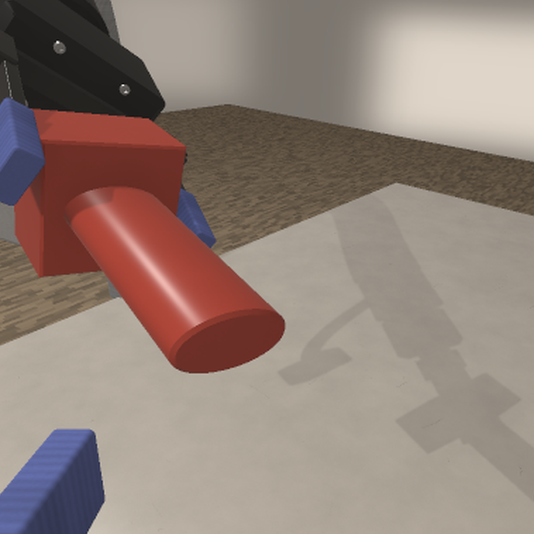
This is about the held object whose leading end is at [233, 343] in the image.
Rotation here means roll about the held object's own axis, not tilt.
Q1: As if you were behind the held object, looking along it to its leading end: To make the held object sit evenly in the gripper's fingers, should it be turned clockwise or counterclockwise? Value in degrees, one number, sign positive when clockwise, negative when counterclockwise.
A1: -26
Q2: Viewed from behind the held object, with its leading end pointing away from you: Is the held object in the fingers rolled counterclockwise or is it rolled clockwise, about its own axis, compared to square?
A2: Clockwise
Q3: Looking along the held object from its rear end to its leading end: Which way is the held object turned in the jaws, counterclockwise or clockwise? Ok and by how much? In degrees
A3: 26° clockwise
